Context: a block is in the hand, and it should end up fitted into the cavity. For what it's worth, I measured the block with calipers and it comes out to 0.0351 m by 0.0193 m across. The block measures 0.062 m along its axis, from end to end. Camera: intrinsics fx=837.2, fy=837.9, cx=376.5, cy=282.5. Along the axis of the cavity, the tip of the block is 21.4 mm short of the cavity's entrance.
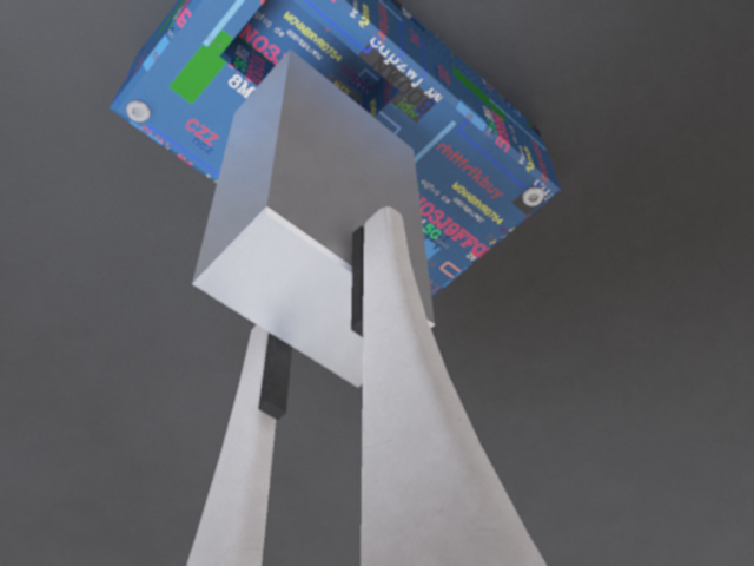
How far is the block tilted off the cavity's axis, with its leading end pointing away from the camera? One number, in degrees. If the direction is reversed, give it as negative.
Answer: +0.5
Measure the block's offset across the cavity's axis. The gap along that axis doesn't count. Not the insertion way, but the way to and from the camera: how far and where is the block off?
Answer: 3.2 mm too far from the camera
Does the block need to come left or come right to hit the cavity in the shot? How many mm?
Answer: Left, 4.4 mm
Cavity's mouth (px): (310, 74)
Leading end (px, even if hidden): (325, 130)
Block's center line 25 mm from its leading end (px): (322, 189)
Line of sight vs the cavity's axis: 24.1°
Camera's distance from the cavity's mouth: 20.6 cm
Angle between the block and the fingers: 1.0°
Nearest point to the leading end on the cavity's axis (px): (306, 115)
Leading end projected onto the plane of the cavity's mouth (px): (328, 88)
